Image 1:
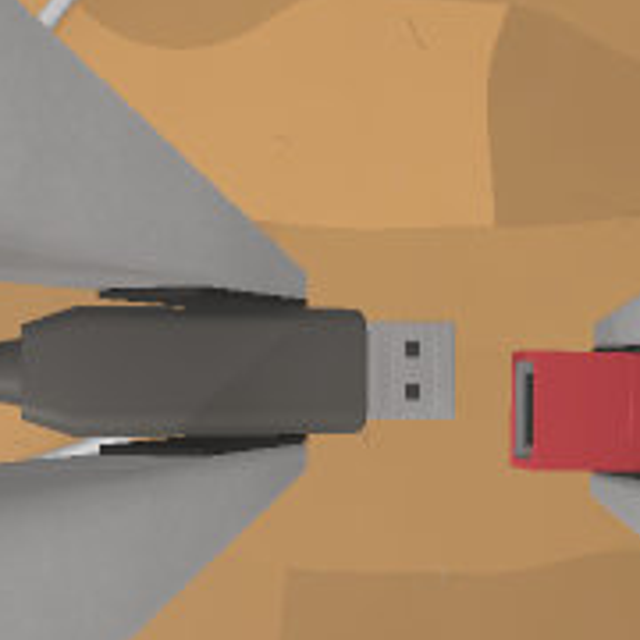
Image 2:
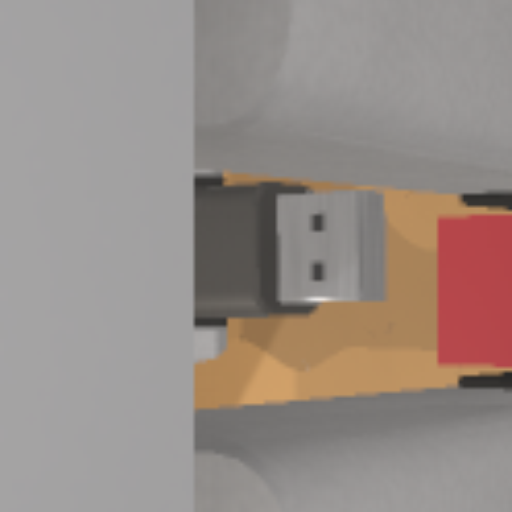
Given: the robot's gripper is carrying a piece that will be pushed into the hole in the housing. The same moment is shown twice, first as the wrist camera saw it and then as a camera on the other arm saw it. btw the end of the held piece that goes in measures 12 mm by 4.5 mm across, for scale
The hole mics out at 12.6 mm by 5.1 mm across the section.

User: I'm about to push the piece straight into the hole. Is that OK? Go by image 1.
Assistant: Not yet. Swing the piece's rear end 3 degrees nearer to the camera, pivoting on its tip. Shift the piece 4.8 mm toward the bottom of the picture and 1.0 mm further from the camera. Then guide it straight in.
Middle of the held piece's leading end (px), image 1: x=449, y=370
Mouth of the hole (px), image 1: x=524, y=409
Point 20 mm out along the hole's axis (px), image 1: x=377, y=408
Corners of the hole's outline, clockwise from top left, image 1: x=516, y=361, x=534, y=360, x=532, y=460, x=514, y=457
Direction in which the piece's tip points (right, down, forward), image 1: [0.97, -0.01, 0.25]
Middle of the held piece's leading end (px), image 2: x=372, y=245
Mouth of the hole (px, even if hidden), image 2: x=460, y=290
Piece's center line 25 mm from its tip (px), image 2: x=210, y=253
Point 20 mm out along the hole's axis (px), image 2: x=312, y=290
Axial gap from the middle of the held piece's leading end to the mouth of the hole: 10.8 mm
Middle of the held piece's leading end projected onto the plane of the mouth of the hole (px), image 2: x=454, y=244
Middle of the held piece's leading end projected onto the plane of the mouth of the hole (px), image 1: x=528, y=372
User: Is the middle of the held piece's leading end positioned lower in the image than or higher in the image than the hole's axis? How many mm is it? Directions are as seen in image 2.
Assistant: Higher, 4.9 mm
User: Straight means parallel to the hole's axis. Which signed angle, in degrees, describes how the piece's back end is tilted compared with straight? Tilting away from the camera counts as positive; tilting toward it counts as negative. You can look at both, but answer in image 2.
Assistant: +3°
